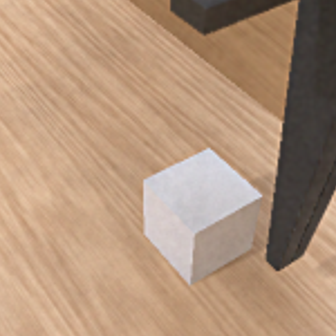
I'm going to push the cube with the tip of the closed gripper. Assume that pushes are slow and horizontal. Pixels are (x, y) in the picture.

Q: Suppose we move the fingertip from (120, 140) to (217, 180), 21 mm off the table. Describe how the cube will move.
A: It slides, and turns clockwise by about 25° (seen from above).
